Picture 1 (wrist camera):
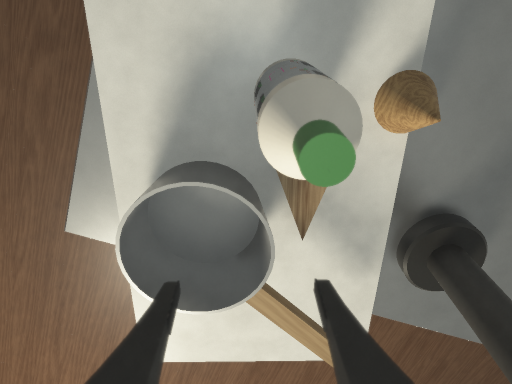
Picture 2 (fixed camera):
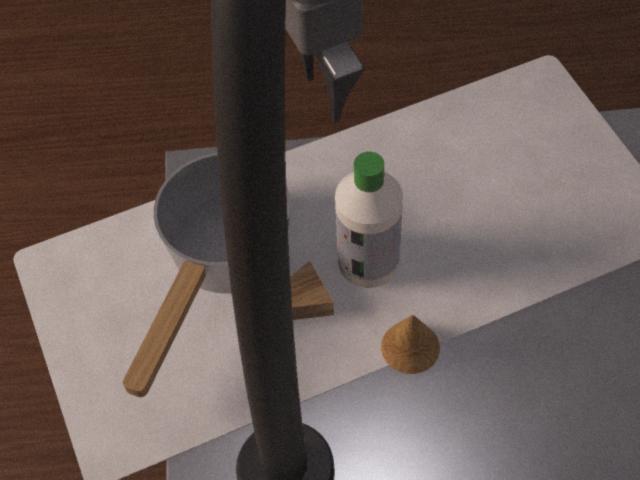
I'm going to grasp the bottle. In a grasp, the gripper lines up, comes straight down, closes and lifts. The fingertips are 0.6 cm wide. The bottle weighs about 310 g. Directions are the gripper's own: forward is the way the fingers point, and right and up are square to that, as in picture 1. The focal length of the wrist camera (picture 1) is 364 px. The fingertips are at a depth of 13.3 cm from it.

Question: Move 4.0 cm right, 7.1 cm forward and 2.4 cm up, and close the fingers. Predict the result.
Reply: It's held firmly, and lifts cleanly.

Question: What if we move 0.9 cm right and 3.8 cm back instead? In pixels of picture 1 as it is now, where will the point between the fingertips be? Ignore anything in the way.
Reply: (282, 377)

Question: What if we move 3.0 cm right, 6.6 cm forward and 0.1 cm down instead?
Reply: (303, 203)

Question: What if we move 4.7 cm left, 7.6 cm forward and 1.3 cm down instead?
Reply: (164, 216)

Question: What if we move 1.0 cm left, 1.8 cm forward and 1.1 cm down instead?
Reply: (222, 279)
